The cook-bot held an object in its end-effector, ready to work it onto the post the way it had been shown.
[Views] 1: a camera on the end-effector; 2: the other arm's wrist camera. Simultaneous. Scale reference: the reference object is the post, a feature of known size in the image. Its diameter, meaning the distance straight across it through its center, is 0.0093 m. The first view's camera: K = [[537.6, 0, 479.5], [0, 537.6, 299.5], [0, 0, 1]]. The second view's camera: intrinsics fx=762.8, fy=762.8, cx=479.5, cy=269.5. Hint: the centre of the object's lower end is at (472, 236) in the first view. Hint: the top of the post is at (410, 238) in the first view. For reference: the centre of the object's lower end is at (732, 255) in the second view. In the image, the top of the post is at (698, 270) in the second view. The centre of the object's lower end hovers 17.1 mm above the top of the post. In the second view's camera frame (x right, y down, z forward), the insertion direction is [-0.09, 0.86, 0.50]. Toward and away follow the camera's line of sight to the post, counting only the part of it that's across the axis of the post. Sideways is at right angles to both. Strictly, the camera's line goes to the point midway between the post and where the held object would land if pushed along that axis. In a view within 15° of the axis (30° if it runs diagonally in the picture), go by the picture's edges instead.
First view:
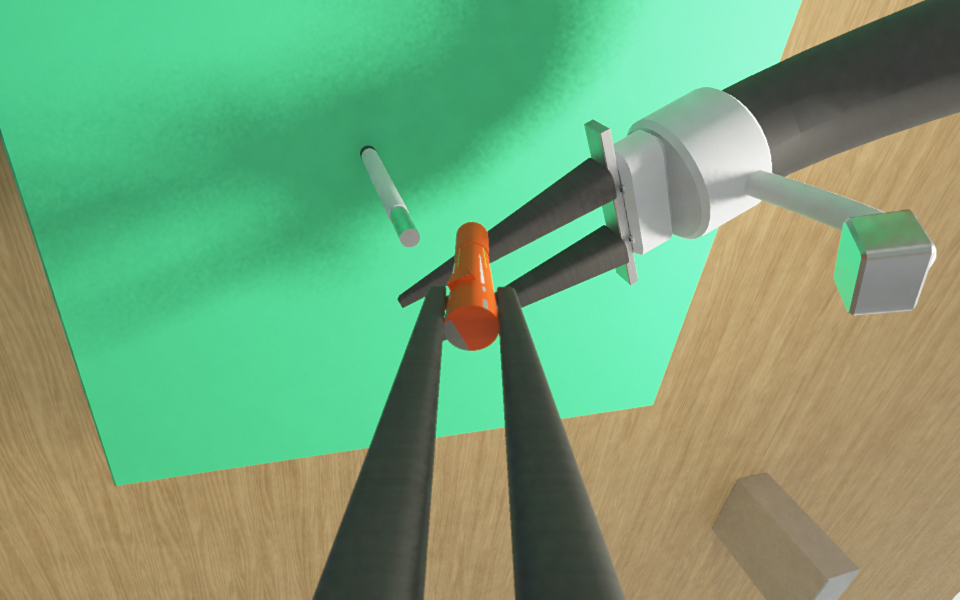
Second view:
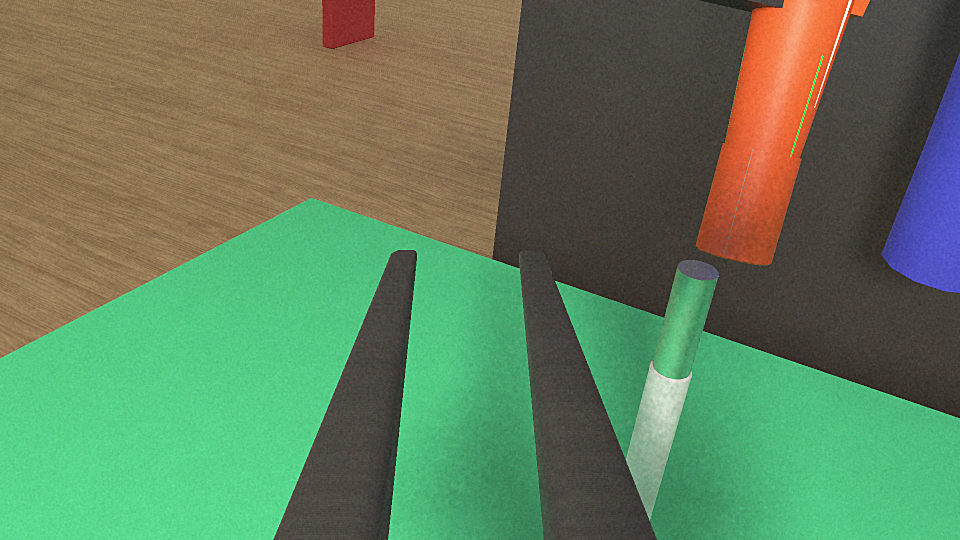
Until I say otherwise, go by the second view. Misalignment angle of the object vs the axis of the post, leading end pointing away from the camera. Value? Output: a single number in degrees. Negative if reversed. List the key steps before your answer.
If it were straight, the object would be seen about 65° from end-on
It's seen about 82° from end-on
Its rear end leans 82 - 65 = 17° away from the camera, so its leading end points towards the camera
Answer: -17
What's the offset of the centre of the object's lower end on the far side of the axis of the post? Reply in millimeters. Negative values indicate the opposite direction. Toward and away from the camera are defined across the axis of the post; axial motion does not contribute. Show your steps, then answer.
The second view: leading end at (732, 255), post at (698, 270)
The first view: leading end at (472, 236), post at (410, 238)
Let g be the gap along the axis, d the offset away from the second view's camera, and s the offset to the right in the second view
s ≈ 5.8 mm
In the second view it looks 4.3 mm out along the axis: 0.89 g + 0.45 d - 0.01 s = 4.3
In the first view it looks 24.4 mm across the axis (right is positive): -0.94 d + 0.35 s = 24.4
Solving: g = 16.9 mm, d = -23.8 mm
Answer: -23.8
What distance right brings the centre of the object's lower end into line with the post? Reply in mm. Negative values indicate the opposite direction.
-5.8
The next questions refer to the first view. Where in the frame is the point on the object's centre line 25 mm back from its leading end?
(471, 264)
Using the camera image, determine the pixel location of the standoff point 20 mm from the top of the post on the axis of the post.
(420, 258)
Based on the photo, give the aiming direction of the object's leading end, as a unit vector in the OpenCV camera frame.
[-0.01, -0.54, 0.84]
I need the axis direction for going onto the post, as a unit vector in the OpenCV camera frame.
[-0.31, -0.51, 0.80]
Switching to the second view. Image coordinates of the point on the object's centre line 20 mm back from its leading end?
(761, 150)
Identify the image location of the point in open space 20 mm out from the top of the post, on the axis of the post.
(720, 189)
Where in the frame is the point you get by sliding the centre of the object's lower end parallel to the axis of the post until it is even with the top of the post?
(710, 329)
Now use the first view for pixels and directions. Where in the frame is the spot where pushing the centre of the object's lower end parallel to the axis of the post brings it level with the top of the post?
(460, 220)
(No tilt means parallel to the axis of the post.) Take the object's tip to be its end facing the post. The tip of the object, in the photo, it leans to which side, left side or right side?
right
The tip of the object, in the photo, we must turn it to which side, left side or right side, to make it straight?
left
